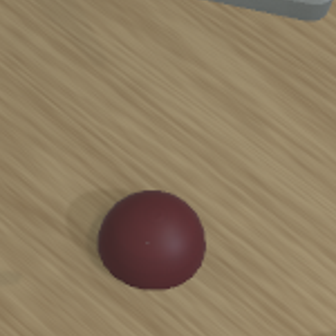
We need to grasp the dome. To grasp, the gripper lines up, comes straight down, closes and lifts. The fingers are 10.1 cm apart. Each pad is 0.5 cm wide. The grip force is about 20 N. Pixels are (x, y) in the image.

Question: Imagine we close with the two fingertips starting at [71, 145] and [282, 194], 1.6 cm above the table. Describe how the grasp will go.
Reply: The fingers miss it, and close on air.
